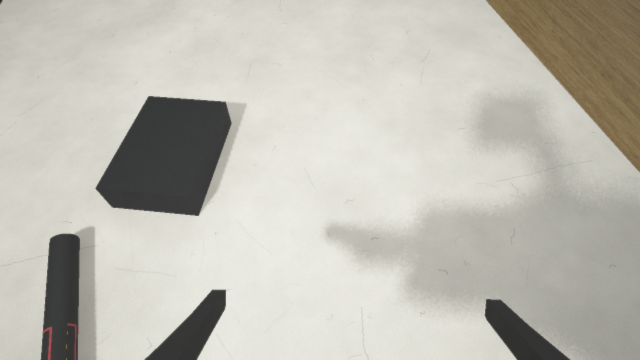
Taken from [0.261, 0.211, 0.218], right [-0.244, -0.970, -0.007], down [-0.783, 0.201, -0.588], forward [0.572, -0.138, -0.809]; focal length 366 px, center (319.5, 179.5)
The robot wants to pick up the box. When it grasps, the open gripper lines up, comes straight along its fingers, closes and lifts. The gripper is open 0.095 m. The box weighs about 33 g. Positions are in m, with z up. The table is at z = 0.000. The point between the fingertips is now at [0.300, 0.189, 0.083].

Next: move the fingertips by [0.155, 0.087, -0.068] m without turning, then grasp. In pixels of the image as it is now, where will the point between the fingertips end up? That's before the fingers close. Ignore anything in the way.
[170, 154]

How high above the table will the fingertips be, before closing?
0.014 m

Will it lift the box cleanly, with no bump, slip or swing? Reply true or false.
true

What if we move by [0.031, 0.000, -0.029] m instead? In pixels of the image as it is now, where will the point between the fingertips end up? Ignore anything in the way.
[330, 258]

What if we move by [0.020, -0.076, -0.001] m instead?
[511, 214]

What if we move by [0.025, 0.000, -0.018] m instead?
[335, 261]
